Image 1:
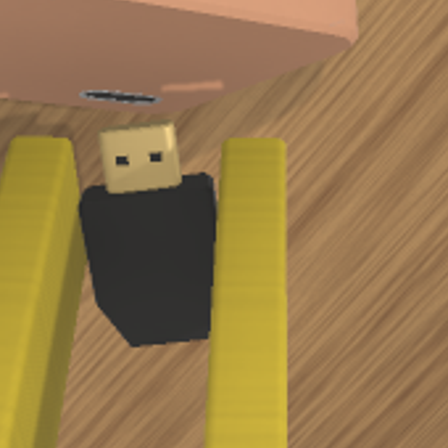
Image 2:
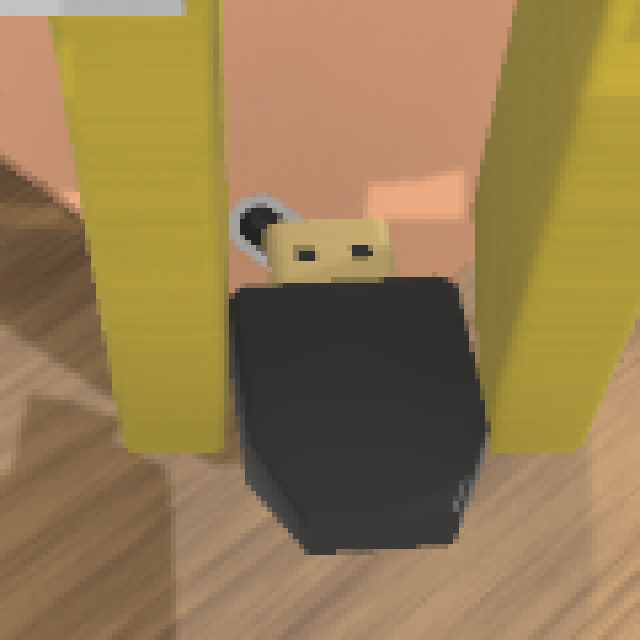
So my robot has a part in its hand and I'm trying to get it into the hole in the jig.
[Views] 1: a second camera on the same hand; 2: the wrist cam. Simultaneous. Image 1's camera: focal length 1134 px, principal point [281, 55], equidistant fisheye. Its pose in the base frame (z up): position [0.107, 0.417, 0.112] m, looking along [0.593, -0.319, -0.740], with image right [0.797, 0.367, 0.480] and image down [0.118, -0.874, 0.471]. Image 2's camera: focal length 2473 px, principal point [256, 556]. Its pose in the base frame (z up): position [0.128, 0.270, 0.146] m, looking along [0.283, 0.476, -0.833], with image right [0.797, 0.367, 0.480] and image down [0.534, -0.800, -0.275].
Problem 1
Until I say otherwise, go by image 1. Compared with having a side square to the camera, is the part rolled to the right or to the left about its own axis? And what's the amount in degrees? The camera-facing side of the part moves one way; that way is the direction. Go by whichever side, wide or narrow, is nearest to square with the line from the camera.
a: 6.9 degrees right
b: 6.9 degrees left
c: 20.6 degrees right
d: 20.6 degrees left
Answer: b
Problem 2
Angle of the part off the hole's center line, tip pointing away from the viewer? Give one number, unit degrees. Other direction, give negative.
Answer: -27.9
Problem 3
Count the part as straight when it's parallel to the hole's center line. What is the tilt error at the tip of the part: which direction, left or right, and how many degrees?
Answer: Left, 7.8°
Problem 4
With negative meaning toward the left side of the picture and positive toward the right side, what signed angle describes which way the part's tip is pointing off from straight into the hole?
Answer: -7.8°
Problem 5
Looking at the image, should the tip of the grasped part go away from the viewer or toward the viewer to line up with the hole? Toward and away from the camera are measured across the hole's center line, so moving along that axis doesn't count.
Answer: Away
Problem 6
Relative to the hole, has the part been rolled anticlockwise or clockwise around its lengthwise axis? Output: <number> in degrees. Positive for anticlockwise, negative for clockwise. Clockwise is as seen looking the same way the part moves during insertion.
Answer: 36.7
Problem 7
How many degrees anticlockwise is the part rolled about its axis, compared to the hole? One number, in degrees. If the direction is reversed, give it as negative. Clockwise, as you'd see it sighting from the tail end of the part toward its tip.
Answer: 36.7
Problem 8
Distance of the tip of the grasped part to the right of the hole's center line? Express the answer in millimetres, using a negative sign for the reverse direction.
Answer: 1.5
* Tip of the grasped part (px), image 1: [135, 125]
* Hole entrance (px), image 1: [120, 97]
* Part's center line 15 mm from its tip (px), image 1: [156, 254]
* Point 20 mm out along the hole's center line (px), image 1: [124, 281]
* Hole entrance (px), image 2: [293, 249]
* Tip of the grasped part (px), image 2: [325, 230]
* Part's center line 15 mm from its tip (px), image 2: [357, 402]
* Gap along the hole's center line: 3.7 mm
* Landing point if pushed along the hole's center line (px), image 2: [321, 213]
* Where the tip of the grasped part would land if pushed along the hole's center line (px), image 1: [134, 91]
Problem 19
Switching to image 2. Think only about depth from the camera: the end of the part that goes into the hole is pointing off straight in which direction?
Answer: Toward the camera
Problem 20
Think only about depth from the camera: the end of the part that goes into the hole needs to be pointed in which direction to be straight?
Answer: Away from the camera
